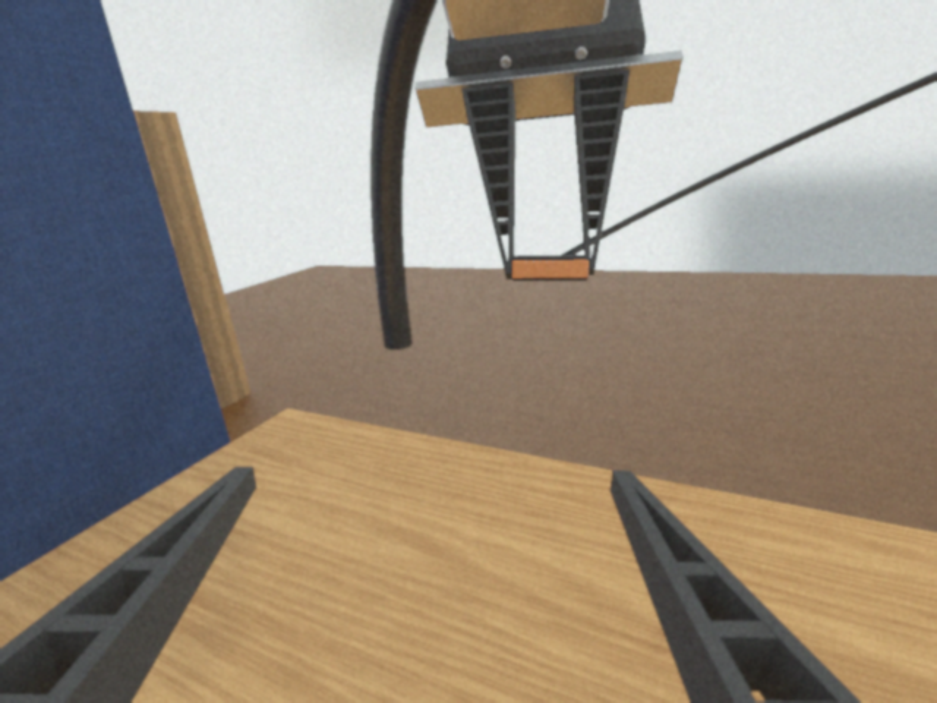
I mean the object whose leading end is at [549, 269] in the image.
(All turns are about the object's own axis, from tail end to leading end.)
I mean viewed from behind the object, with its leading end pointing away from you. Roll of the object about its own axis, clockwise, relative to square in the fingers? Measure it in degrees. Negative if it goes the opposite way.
-3
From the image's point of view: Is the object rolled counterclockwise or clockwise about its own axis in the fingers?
Clockwise
